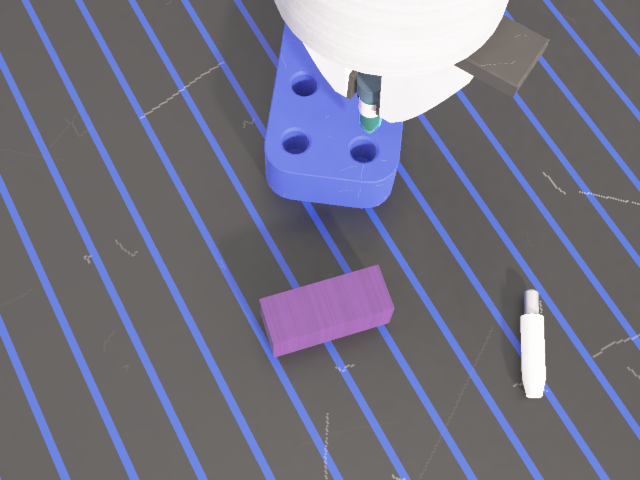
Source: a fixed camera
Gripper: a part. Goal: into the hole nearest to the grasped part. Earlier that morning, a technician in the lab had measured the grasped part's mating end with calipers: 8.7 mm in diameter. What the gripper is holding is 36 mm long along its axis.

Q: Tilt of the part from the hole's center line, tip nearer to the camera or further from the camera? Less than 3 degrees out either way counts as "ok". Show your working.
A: Tip at (369, 131)
30 mm back along its center line: (371, 88)
If it were straight, that would be at (376, 87)
The difference has a component of 1.8 px nearer to the camera
At about 2.38 px/mm, that's 1.8 / 2.38 = 0.8 mm
Its top leans asin(0.8 / 30) = 2° that way, so its tip points further from the camera
=> ok

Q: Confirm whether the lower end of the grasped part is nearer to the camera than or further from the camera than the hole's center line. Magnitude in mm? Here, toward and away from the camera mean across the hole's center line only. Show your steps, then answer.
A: Tip at (369, 131), hole at (363, 149)
Gap along the axis ≈ 9.0 mm
Pushed straight in, it lands at (367, 142)
Its miss has a component of 7.2 px further from the camera
Scale that way ≈ 2.19 px/mm
Offset = 7.2 / 2.19 = 3.3 mm
=> Further, 3.3 mm

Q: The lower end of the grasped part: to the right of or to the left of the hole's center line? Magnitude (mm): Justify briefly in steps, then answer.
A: Tip at (369, 131), hole at (363, 149)
Gap along the axis ≈ 9.0 mm
Pushed straight in, it lands at (367, 142)
Its miss has a component of 2.5 px to the right
Scale that way ≈ 2.52 px/mm
Offset = 2.5 / 2.52 = 1.0 mm
=> Right, 1.0 mm

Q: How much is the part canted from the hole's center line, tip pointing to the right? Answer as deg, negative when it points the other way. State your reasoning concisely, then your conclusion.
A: Tip at (369, 131)
30 mm back along its center line: (371, 88)
If it were straight, that would be at (376, 87)
The difference has a component of 5.1 px to the left
At about 2.82 px/mm, that's 5.1 / 2.82 = 1.8 mm
Its top leans asin(1.8 / 30) = 3° that way, so its tip points to the right
=> 3
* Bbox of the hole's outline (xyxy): [350, 137, 376, 161]
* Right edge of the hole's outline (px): (376, 151)
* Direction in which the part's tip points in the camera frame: [0.03, 0.38, 0.92]
